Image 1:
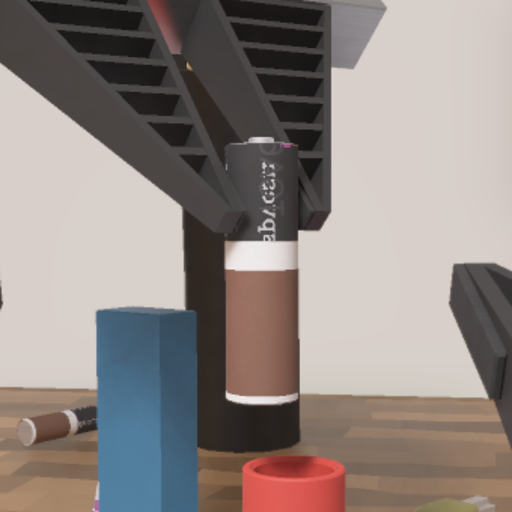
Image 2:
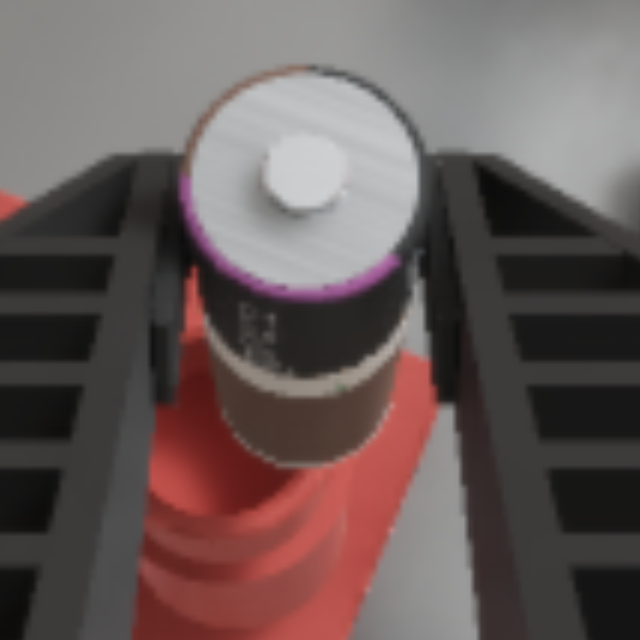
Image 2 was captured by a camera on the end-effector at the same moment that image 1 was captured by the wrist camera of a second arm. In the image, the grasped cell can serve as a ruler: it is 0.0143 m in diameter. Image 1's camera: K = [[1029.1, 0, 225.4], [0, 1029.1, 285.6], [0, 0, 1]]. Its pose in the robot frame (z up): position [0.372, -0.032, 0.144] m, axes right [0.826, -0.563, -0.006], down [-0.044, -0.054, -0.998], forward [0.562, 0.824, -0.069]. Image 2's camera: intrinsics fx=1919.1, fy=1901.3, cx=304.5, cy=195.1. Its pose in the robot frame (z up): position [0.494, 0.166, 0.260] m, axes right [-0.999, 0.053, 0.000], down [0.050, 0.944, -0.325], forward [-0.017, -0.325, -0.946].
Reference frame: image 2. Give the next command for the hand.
Move the grasped cell 7.7 mm left. Then guide it straight in.
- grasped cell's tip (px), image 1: (262, 399)
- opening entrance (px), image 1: (293, 466)
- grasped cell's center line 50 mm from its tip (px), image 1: (261, 144)
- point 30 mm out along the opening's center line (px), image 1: (293, 319)
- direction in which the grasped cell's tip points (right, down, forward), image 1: [0.01, 1.00, 0.07]
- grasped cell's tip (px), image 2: (305, 382)
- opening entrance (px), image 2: (217, 422)
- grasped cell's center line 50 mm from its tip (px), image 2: (305, 178)
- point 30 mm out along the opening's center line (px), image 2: (200, 336)
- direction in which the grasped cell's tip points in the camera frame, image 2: [0.00, 0.33, 0.95]
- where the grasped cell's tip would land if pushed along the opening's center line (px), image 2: (305, 420)
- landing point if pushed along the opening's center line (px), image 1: (262, 471)
